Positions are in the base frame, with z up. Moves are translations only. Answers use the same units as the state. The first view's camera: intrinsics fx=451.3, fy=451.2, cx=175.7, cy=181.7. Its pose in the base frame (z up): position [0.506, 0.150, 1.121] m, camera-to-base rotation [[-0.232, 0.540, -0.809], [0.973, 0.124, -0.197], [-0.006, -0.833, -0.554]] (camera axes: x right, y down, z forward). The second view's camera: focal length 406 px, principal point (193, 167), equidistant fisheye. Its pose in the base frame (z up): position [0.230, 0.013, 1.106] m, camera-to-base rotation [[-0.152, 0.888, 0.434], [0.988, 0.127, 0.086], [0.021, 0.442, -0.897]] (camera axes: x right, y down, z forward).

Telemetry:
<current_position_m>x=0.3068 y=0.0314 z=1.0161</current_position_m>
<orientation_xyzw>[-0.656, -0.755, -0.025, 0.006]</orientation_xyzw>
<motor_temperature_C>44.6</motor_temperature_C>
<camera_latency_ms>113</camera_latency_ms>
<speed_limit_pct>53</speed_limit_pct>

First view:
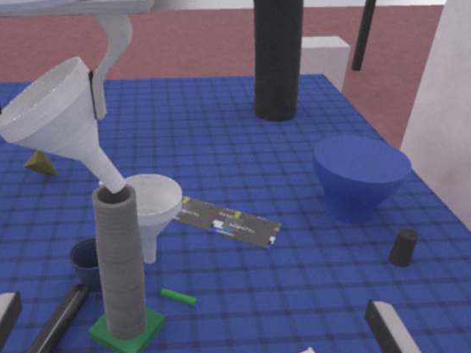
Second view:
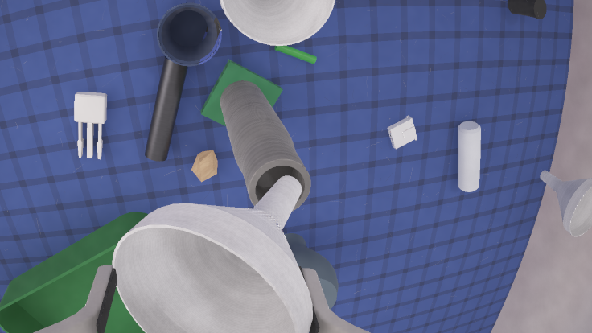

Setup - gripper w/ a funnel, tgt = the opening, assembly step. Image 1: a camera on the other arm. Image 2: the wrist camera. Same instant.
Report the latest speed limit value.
53%
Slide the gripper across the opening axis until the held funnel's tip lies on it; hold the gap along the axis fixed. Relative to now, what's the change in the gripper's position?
x=0.0028 y=-0.0021 z=0.0000
